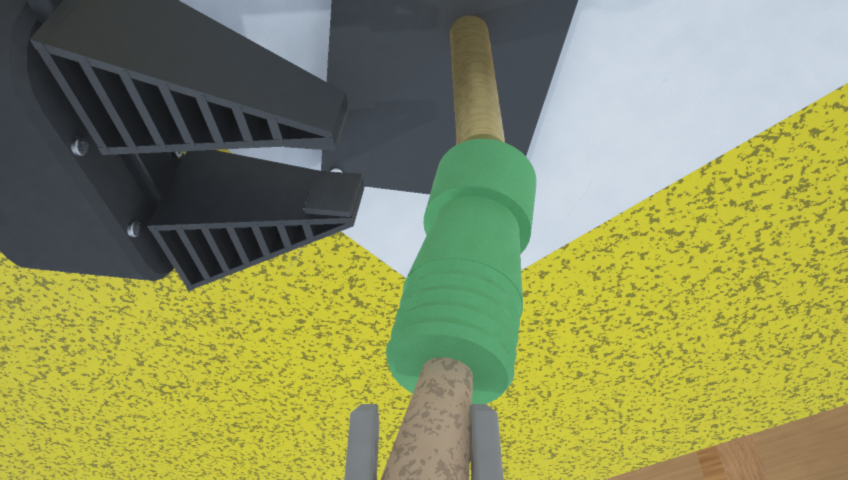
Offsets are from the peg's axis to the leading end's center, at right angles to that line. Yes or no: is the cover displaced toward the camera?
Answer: Yes

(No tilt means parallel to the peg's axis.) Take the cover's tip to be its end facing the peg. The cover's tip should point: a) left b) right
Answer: a

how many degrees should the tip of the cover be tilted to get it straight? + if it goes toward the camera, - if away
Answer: +2.1°

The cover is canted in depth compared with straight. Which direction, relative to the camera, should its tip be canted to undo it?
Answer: Toward the camera
